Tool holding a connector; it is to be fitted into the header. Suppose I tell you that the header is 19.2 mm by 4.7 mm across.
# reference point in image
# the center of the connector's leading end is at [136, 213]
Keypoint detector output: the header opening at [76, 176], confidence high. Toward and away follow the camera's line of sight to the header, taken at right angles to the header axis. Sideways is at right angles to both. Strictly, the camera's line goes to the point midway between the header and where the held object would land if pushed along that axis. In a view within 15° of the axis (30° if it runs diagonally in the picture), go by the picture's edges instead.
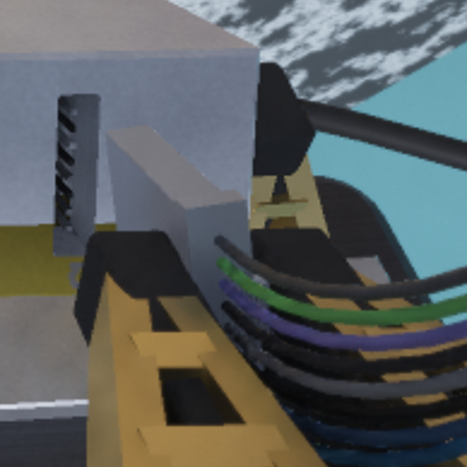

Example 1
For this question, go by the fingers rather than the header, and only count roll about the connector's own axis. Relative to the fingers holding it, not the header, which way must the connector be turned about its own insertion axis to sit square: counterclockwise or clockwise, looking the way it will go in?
Clockwise
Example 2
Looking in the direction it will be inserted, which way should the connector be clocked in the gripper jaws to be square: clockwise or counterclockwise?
Clockwise
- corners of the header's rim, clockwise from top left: [58, 94], [100, 93], [94, 255], [52, 256]
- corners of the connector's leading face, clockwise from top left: [103, 129], [148, 122], [168, 295], [124, 301]
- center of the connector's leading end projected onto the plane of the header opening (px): [92, 169]
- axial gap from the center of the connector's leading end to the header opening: 11.2 mm
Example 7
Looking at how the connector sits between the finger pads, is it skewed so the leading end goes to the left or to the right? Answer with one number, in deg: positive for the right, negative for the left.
2
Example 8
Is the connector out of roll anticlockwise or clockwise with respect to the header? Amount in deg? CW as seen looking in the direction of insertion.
anticlockwise, 9 deg
